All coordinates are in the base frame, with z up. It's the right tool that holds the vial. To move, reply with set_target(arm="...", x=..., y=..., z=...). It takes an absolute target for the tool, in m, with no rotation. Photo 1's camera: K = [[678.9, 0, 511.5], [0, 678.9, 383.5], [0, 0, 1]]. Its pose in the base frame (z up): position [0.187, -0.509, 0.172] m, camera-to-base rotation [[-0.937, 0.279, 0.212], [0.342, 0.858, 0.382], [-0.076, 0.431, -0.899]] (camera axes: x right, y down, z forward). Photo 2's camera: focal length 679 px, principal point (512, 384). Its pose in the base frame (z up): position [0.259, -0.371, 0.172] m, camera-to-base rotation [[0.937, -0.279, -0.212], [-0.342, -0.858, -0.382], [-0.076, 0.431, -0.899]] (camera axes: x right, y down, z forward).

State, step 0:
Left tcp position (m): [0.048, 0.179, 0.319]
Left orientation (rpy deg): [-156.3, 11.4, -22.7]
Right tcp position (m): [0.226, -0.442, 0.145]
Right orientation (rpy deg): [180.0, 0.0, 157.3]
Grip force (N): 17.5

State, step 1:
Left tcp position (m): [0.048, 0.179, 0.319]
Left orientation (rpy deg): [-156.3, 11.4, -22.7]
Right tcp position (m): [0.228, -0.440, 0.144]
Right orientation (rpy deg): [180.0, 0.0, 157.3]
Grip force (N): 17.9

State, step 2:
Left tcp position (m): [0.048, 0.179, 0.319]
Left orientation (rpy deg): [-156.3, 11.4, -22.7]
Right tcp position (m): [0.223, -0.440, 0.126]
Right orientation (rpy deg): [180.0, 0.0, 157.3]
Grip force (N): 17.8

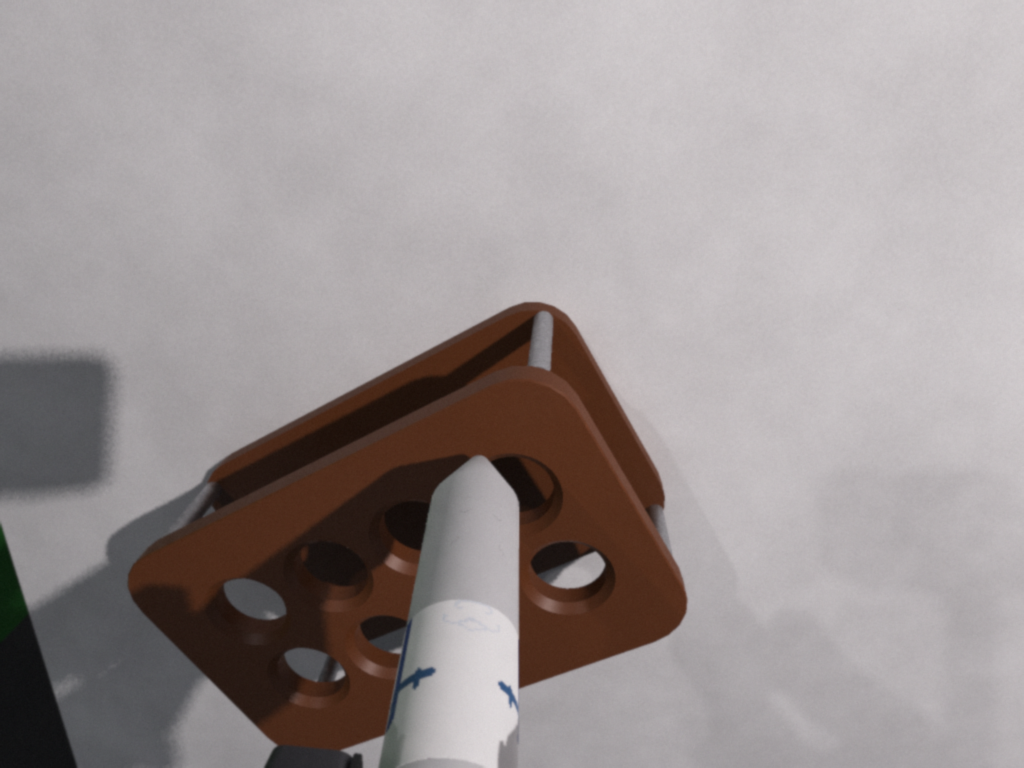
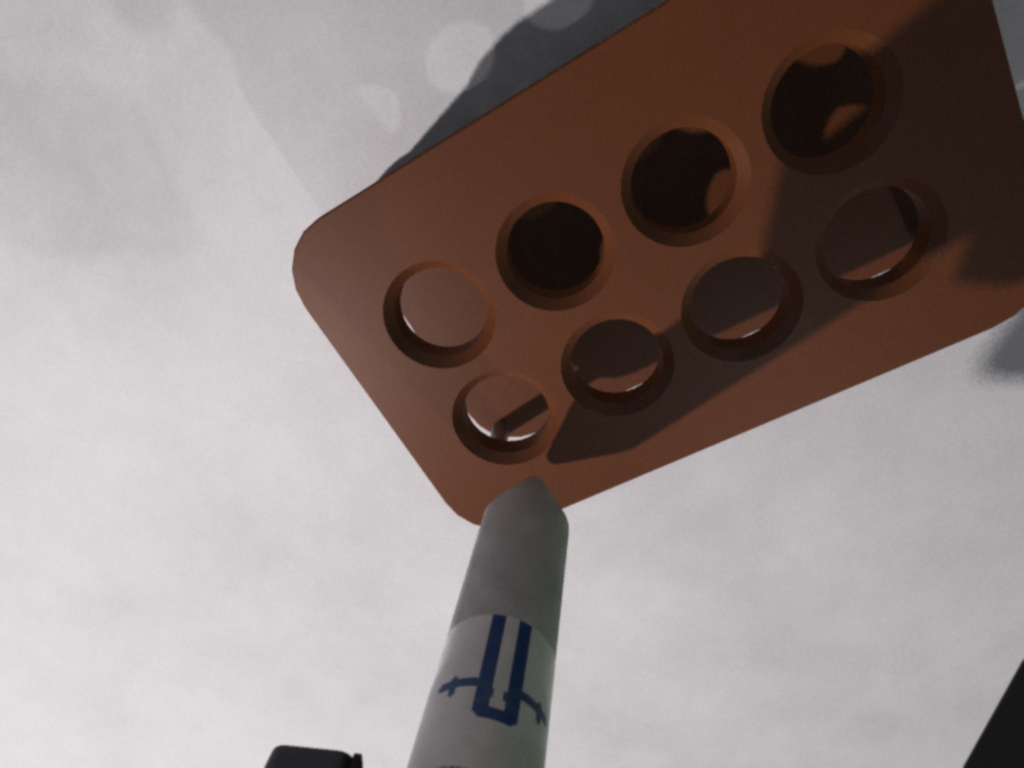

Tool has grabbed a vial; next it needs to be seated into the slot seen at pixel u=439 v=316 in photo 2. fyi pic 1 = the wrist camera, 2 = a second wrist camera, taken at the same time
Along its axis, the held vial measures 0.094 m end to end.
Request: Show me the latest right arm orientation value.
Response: [180.0, 0.0, 157.3]
